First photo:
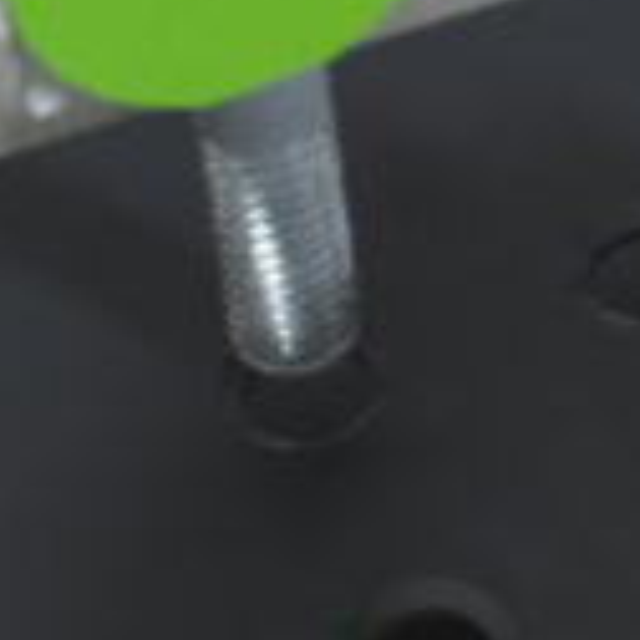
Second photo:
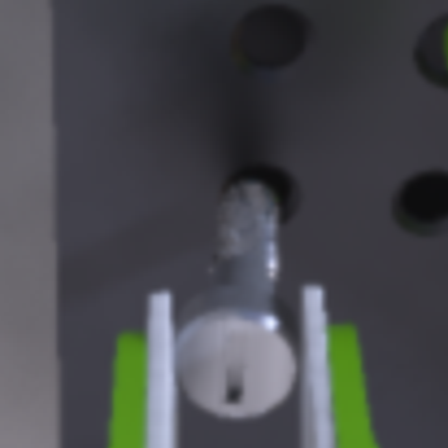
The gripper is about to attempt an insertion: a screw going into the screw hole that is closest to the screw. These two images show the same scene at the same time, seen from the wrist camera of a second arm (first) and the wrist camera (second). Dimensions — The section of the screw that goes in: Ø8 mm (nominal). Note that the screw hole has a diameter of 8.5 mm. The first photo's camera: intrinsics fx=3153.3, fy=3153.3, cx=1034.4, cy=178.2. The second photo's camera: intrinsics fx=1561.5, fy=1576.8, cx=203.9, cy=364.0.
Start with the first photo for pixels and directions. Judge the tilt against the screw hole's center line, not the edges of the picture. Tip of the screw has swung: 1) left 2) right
1
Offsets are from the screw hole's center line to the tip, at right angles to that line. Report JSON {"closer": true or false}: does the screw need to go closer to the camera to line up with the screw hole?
{"closer": true}
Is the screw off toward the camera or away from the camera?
away from the camera
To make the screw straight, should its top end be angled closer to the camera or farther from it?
It should be angled closer to the camera.
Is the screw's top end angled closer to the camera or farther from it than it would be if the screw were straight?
It's angled farther from the camera.
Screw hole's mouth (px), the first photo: (306, 379)
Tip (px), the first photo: (296, 334)
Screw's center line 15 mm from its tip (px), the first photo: (269, 152)
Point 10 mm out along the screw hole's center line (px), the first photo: (279, 274)
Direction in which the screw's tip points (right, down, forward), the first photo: [-0.05, 0.76, 0.65]
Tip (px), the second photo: (249, 206)
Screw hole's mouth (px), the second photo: (260, 197)
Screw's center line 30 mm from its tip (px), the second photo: (238, 336)
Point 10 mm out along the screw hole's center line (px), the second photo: (263, 242)
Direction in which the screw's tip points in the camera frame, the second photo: [0.06, -0.59, 0.81]
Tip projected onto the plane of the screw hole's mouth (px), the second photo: (248, 195)
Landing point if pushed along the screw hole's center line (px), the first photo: (303, 359)
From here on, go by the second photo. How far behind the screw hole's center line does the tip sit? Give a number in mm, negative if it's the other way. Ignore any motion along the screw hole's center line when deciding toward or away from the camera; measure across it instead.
0
